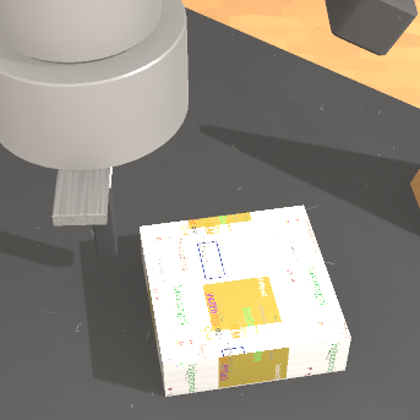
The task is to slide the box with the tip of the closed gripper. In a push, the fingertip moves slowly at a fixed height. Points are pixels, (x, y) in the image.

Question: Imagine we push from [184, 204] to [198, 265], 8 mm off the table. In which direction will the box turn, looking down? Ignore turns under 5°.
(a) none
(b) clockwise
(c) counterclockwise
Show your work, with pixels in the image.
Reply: In the image, it goes mostly down.
The center of mass is at [238, 295]. Projected to the push's height, it's at [238, 302].
The push's line passes left of the center of mass.
Pushing down, left of the center of mass, turns it counterclockwise.
Answer: c
